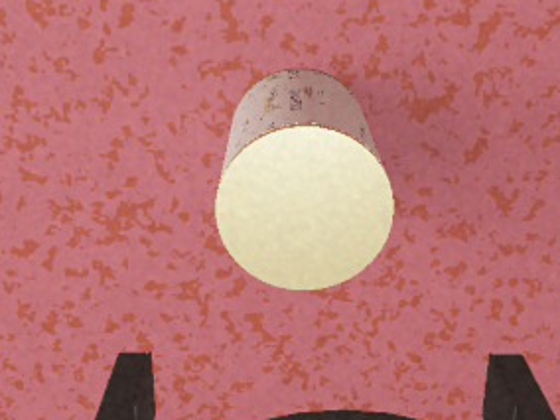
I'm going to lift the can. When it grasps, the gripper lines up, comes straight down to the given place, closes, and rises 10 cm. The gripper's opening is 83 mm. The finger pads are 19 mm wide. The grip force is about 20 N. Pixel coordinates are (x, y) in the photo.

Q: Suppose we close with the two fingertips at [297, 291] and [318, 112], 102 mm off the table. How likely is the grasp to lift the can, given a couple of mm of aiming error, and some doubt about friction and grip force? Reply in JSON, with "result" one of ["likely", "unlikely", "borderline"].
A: {"result": "likely"}
